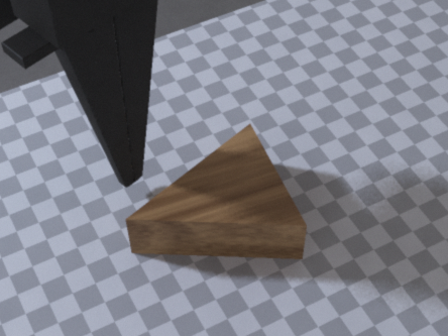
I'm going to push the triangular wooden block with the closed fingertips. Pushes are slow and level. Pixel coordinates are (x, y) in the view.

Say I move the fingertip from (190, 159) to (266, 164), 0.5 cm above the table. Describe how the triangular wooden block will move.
It slides, and turns clockwise by about 20° (seen from above).
